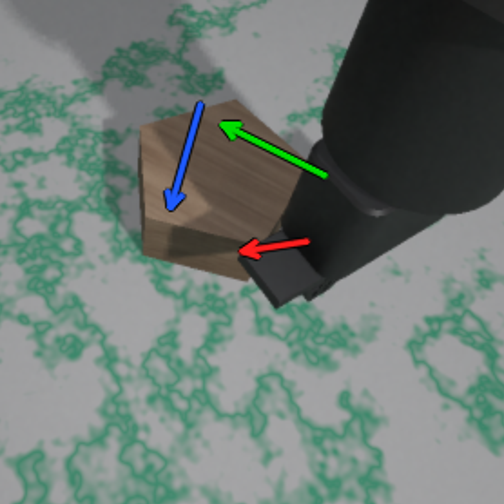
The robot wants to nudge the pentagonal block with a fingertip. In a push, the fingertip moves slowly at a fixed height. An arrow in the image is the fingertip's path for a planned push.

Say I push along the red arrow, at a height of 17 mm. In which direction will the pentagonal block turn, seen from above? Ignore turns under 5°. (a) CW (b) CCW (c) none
a
